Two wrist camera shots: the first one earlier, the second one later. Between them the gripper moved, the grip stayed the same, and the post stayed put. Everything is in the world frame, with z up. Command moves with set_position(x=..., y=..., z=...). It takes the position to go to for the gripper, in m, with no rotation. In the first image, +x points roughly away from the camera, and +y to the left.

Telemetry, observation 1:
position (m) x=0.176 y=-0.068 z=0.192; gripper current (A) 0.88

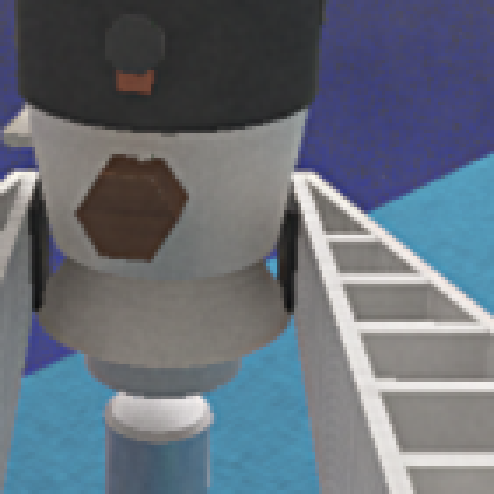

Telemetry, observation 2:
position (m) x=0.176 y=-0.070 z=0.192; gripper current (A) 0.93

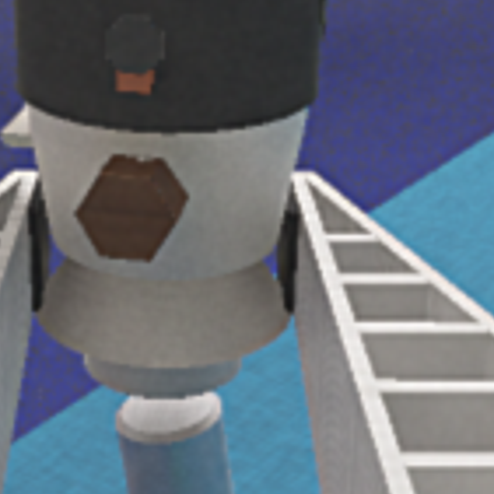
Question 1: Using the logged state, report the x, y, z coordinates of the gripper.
x=0.176 y=-0.070 z=0.192
